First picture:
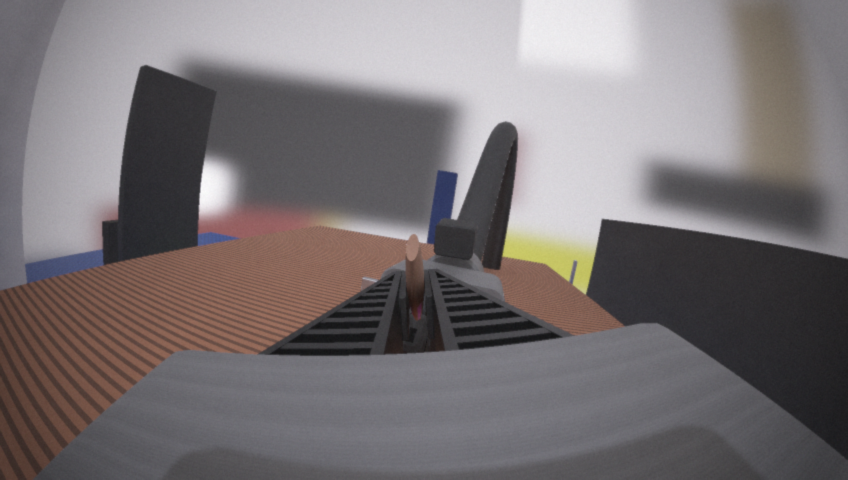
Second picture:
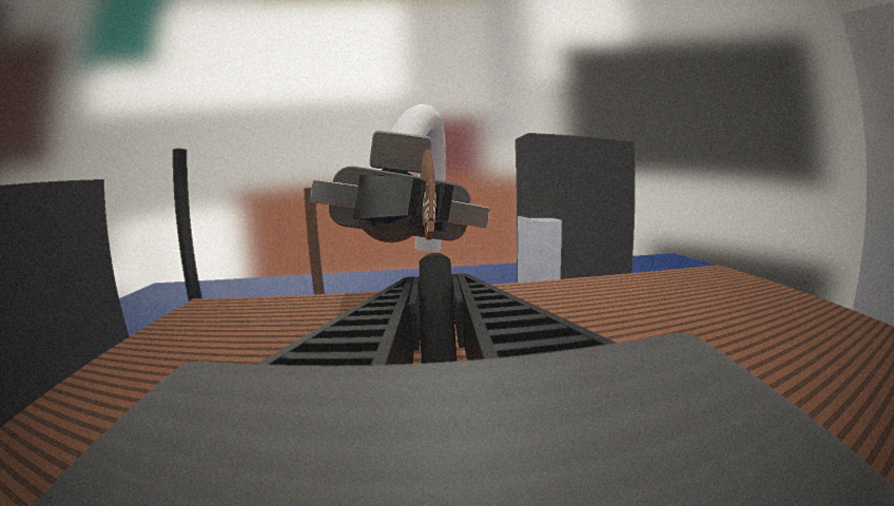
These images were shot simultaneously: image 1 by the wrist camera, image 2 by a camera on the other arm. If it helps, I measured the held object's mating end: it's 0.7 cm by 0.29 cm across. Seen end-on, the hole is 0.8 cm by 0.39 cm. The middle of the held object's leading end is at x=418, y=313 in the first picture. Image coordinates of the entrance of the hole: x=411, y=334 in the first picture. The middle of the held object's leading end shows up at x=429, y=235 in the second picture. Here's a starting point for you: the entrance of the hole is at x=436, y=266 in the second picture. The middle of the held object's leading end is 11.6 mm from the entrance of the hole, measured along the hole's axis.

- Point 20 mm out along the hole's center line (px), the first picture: x=409, y=313
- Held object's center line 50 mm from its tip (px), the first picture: x=412, y=249
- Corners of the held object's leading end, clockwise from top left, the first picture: x=416, y=308, x=421, y=308, x=420, y=319, x=415, y=319
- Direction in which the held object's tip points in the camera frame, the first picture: [0.02, 0.59, 0.81]
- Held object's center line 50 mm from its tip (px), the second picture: x=426, y=159
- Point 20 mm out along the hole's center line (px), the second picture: x=435, y=226
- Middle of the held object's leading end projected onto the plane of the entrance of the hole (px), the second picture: x=430, y=260
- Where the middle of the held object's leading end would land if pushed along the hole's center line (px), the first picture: x=418, y=325

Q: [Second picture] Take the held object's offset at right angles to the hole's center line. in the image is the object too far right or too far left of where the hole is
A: too far left

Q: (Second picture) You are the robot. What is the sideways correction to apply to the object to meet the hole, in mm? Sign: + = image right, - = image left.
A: +2.3 mm

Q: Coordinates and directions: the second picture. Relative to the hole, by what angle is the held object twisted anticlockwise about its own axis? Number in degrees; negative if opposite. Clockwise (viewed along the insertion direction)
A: +12.1

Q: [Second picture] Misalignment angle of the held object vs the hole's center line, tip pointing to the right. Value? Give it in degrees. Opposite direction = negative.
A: +0.8

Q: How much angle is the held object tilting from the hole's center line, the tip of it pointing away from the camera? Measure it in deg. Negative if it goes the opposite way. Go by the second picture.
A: -6.4

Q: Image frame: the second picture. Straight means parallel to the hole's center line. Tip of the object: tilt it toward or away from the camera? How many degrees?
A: Away, 6.4°

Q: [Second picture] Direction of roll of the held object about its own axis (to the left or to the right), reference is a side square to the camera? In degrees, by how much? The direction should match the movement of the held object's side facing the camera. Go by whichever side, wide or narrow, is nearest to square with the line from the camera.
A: Hard to tell from this view: somewhere between 13.0° left and 16.0° right. A closer look or another angle would help.

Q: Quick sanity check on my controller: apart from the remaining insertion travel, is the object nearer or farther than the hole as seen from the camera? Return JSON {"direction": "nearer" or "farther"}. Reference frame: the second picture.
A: {"direction": "nearer"}

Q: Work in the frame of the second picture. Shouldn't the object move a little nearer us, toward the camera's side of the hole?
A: No

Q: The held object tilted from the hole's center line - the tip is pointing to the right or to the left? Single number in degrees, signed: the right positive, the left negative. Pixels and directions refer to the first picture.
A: +1.2

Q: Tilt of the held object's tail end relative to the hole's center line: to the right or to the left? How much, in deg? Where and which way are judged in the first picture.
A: Left, 1.2°

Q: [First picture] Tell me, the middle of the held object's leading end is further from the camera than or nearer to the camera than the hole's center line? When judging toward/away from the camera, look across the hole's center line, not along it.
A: Further

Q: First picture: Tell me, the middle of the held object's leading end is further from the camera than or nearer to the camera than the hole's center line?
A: Further
